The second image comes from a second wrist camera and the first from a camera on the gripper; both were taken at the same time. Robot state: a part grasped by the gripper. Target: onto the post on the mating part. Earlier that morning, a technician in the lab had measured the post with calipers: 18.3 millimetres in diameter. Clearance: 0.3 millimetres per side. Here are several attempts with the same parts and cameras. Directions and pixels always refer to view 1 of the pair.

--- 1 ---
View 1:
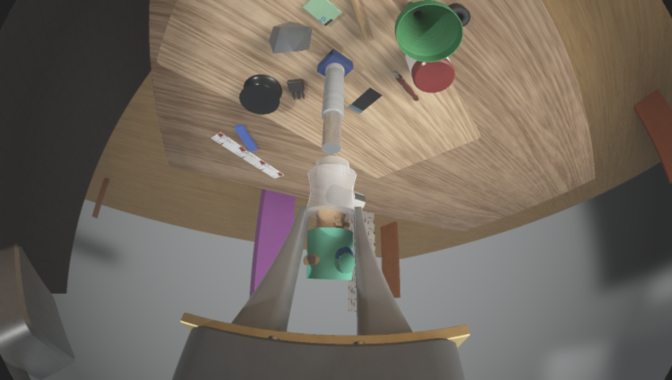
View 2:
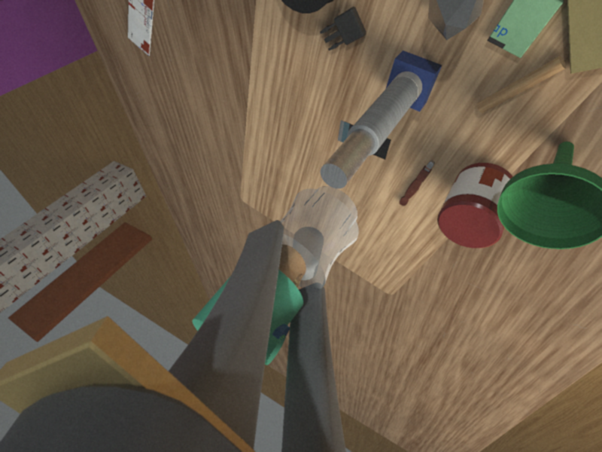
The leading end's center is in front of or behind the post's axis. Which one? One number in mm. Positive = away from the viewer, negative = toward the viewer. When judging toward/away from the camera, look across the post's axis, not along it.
-16.8

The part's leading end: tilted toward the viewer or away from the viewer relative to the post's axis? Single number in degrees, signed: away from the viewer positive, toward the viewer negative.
-3

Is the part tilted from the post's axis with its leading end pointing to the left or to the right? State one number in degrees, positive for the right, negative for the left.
0

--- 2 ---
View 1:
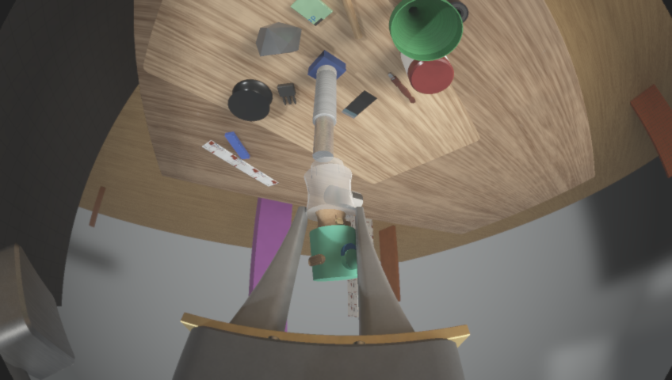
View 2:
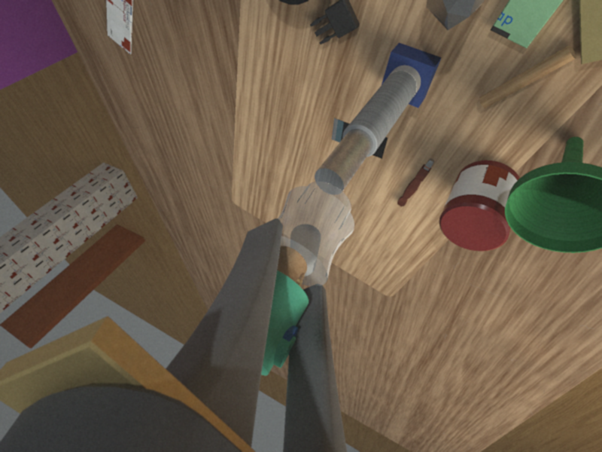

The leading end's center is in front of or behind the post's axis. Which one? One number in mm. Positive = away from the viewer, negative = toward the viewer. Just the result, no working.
-4.1

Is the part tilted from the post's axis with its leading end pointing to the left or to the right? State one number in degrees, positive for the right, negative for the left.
-4

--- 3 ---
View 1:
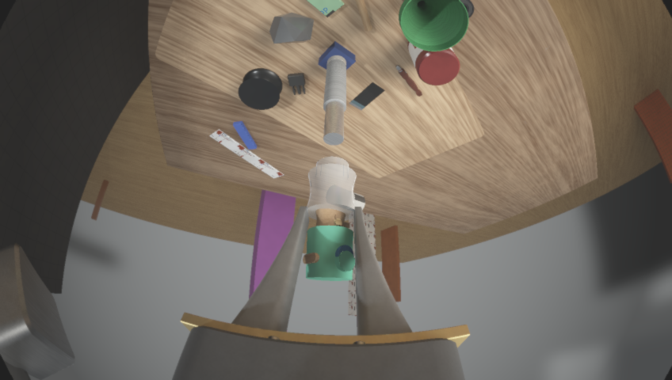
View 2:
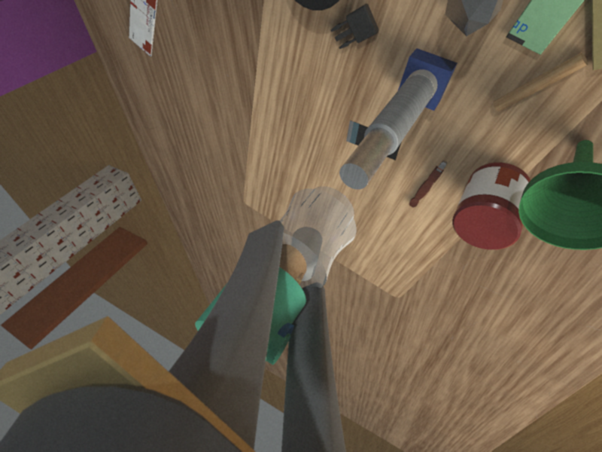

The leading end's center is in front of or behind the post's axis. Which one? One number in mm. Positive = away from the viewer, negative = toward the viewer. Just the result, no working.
0.0

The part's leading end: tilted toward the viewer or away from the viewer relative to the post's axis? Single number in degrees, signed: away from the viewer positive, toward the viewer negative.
0

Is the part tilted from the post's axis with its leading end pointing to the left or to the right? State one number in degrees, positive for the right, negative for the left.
0

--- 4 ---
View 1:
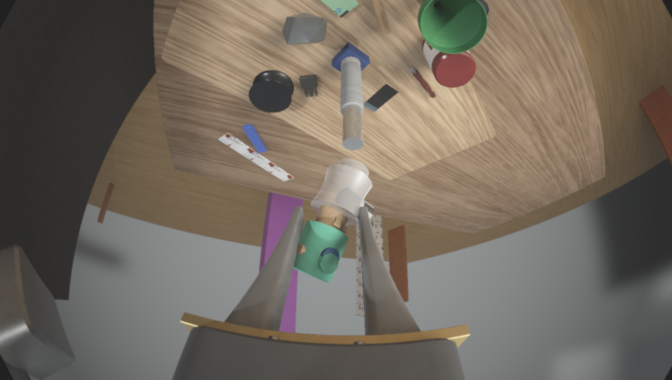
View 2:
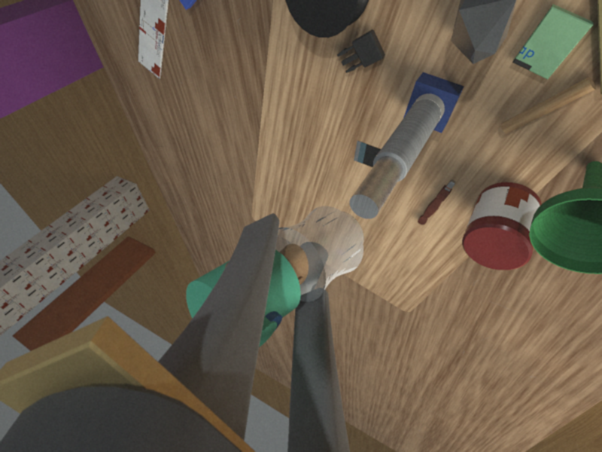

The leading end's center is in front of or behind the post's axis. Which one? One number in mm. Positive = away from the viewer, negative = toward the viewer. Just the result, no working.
2.2

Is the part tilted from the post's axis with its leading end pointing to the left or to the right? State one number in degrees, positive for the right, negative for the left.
20

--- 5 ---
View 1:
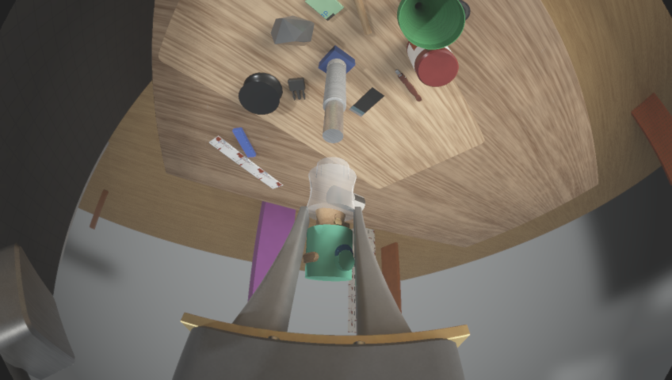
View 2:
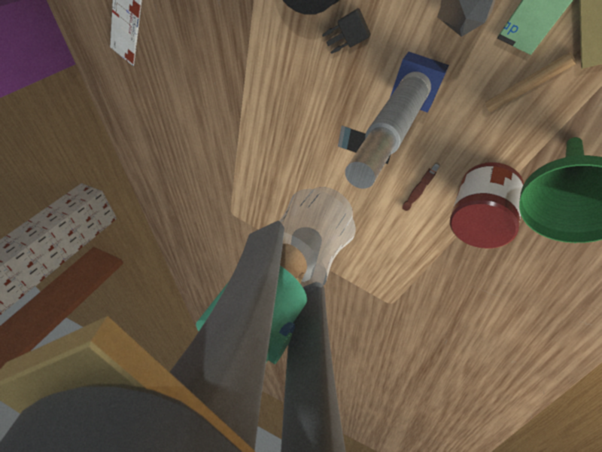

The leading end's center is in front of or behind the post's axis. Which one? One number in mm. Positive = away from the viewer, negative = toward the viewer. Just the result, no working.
7.9

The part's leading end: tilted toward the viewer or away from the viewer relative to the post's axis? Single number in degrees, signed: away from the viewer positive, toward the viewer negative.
-3

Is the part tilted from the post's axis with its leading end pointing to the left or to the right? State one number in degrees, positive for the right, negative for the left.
0

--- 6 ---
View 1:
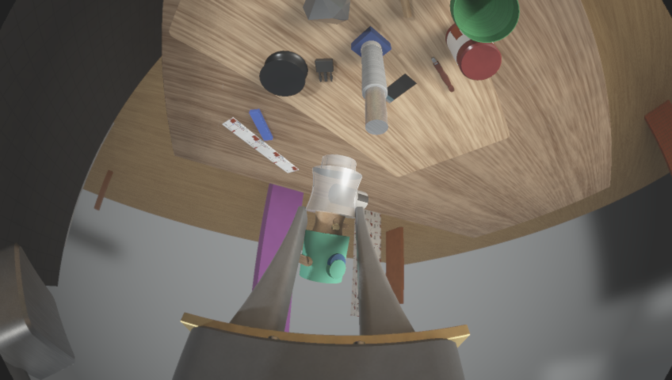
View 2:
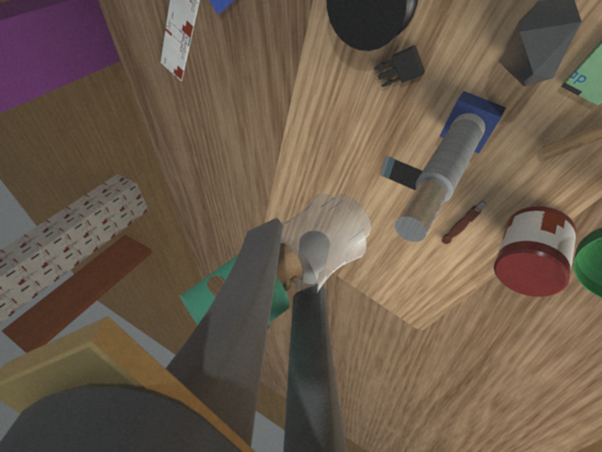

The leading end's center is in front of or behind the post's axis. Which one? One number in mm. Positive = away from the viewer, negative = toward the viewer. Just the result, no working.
12.8

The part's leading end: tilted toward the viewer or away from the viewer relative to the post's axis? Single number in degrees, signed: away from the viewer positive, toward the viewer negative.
-15

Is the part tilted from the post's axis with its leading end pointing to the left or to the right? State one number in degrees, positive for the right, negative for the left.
7
